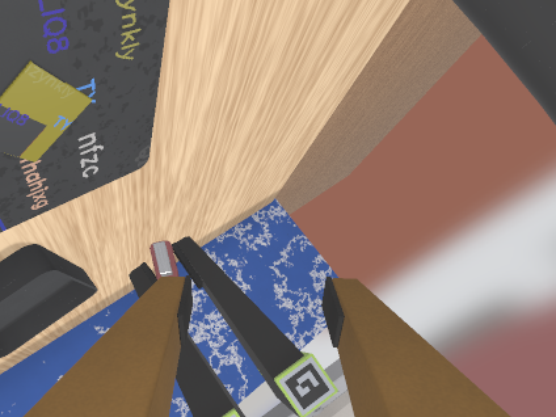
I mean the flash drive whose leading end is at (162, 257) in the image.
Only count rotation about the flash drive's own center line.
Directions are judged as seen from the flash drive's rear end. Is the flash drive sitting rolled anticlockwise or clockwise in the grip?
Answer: anticlockwise

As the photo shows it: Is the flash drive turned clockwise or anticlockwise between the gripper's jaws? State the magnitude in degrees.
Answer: 20° clockwise

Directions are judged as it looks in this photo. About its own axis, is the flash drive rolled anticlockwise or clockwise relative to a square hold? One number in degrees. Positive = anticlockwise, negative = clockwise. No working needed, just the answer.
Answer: -20
